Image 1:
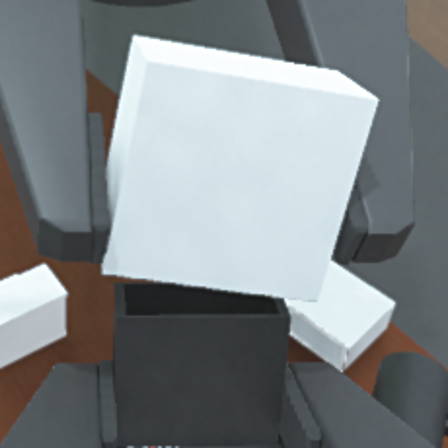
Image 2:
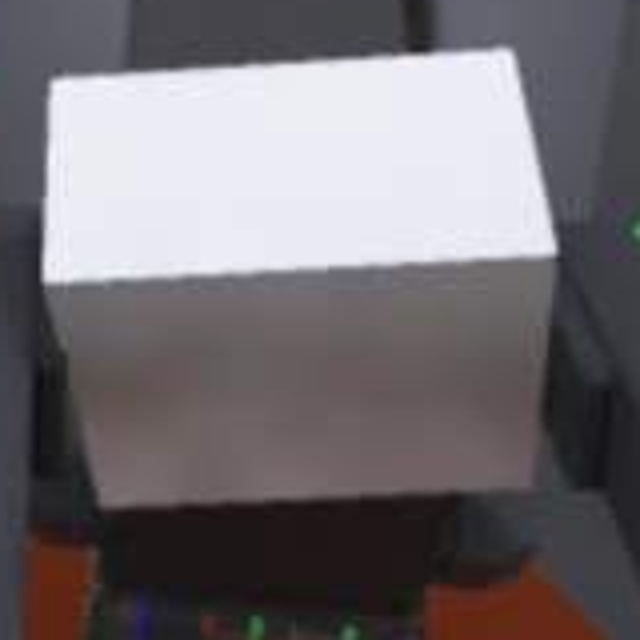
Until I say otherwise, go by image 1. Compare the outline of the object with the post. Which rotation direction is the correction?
Clockwise

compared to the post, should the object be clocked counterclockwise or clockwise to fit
clockwise

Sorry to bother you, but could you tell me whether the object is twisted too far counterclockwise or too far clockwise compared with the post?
Counterclockwise

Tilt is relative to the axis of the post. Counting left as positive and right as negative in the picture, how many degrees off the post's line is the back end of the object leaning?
-10°

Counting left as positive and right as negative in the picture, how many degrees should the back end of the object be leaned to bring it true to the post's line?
10°

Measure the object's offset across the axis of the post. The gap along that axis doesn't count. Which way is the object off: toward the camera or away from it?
Away from the camera, 1.9 mm.

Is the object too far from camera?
Yes

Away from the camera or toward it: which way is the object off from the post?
away

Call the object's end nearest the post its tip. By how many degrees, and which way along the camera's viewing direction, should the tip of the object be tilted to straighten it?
5° away from the camera

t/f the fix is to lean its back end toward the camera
true

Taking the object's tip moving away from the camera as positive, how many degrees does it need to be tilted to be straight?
5°
